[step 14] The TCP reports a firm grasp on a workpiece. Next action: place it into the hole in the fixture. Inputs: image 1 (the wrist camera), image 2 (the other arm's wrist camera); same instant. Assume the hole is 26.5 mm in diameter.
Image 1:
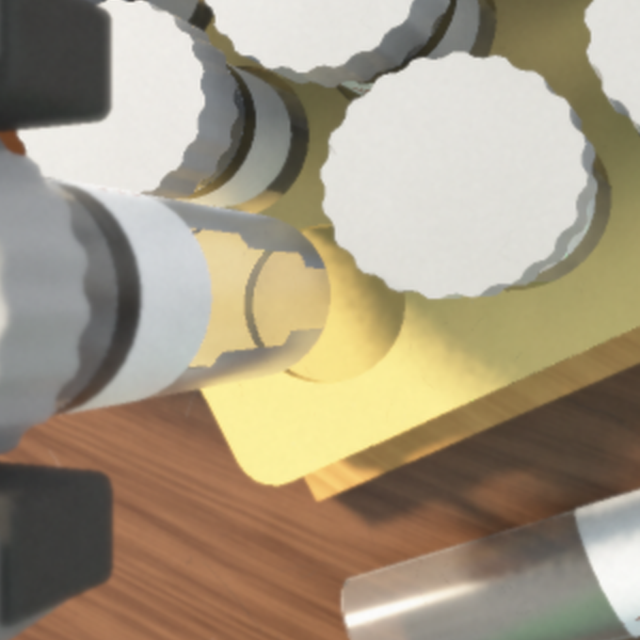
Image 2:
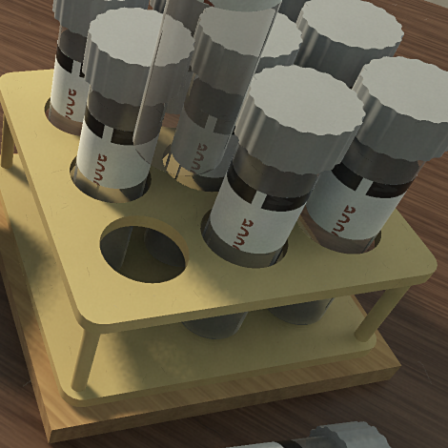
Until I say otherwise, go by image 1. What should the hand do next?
Shift the workpiece 1.3 mm toward the bottom of the picture. Then guide it straight in.
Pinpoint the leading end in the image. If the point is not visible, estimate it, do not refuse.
(249, 296)
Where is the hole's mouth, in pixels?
(321, 304)
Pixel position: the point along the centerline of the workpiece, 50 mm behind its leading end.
(86, 297)
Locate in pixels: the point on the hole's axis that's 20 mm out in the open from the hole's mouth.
(283, 305)
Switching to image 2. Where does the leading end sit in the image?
(177, 147)
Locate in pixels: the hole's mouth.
(144, 248)
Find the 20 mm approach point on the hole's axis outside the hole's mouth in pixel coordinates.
(159, 199)
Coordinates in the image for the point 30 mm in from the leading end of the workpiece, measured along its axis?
(209, 43)
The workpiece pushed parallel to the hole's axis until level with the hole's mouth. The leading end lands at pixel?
(146, 245)
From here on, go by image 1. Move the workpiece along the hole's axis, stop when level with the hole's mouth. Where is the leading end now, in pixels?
(324, 296)
